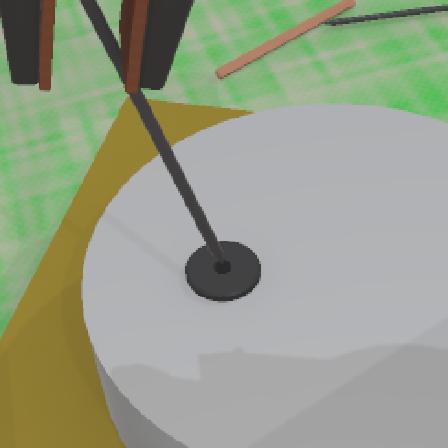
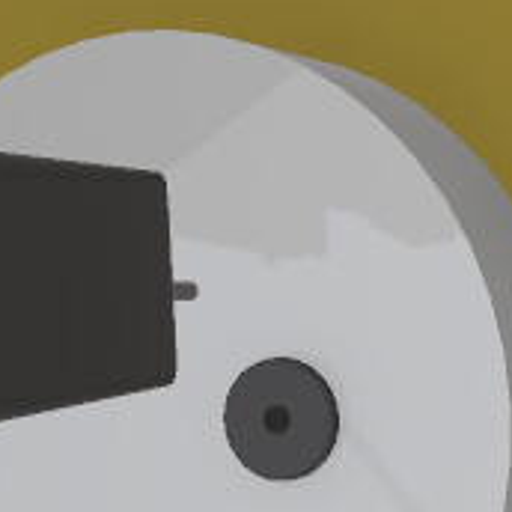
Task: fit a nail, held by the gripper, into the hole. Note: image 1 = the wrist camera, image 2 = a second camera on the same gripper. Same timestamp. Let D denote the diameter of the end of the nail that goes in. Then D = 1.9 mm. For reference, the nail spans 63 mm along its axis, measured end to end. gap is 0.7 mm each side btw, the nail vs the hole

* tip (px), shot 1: (222, 262)
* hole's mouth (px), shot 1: (222, 266)
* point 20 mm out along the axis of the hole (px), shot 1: (212, 188)
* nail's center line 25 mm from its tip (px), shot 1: (169, 158)
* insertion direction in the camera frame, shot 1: [0.20, 0.74, 0.65]
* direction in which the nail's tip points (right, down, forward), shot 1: [0.42, 0.68, 0.60]
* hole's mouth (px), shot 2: (276, 419)
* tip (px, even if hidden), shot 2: (196, 291)
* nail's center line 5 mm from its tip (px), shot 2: (183, 291)
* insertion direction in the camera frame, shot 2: [0.43, 0.04, 0.90]
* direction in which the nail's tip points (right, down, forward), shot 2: [0.21, 0.06, 0.98]
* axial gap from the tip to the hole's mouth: 17.2 mm
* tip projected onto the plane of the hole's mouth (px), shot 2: (272, 288)
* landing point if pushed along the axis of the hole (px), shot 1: (230, 329)
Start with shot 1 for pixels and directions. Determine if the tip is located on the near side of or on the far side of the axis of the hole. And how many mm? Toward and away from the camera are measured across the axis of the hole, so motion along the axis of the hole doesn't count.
14.2 mm to the near side
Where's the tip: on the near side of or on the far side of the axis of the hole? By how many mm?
14.2 mm to the near side
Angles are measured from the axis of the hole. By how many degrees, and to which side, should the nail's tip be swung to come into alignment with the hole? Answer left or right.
13 degrees, left
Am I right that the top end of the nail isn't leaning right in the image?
Yes
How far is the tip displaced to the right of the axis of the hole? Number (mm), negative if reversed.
0.1
